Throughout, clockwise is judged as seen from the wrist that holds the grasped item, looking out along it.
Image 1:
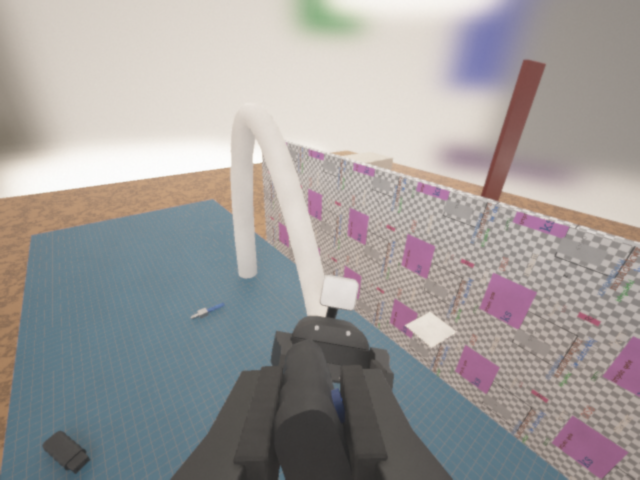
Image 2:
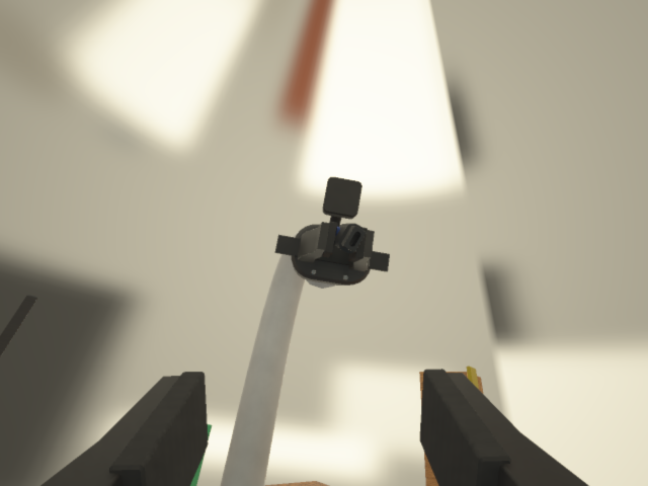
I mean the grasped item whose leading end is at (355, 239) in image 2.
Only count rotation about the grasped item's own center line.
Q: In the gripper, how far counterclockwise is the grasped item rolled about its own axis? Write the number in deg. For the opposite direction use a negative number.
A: 20
